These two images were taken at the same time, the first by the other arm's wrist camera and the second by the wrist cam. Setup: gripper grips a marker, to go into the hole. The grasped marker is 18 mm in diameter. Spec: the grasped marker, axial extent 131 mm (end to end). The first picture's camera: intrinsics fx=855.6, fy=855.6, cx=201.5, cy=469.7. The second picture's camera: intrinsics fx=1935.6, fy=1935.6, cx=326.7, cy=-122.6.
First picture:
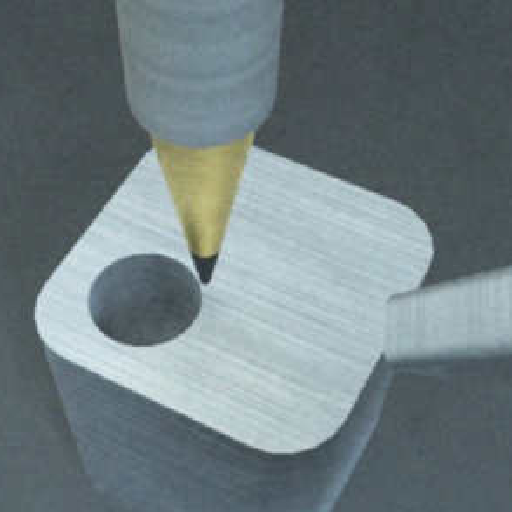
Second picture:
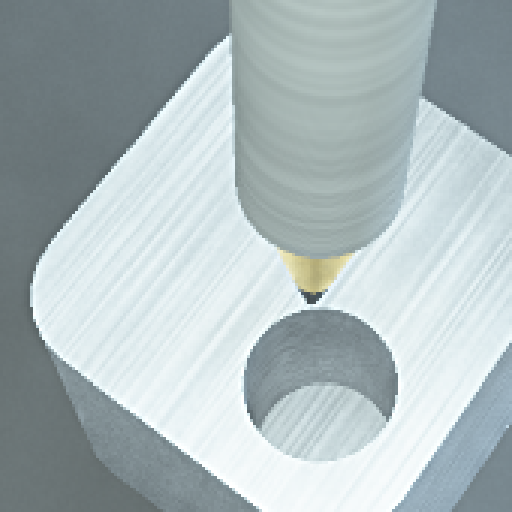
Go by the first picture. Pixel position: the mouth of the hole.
(144, 298)
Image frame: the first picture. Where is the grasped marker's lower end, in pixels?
(205, 280)
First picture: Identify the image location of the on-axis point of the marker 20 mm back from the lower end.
(203, 195)
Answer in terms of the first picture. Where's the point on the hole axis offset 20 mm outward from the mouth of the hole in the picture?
(133, 212)
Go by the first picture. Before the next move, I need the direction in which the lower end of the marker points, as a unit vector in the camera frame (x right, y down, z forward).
[0.02, 0.39, 0.92]
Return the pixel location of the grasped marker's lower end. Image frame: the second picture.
(312, 297)
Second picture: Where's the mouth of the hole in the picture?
(320, 383)
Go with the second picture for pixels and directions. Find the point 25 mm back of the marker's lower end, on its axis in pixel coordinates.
(317, 223)
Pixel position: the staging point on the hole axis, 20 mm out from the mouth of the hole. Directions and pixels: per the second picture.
(316, 331)
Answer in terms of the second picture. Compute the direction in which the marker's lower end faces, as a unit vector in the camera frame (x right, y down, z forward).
[-0.03, 0.52, 0.86]
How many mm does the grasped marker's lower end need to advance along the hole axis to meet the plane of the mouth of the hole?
1.7 mm
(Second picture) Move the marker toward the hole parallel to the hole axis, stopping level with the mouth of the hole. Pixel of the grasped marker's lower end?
(312, 302)
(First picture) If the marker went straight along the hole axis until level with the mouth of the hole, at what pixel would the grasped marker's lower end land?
(205, 286)
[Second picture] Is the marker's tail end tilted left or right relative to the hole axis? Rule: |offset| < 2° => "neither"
right
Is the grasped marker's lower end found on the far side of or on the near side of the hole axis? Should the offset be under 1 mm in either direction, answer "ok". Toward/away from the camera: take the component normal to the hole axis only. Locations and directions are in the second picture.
far side
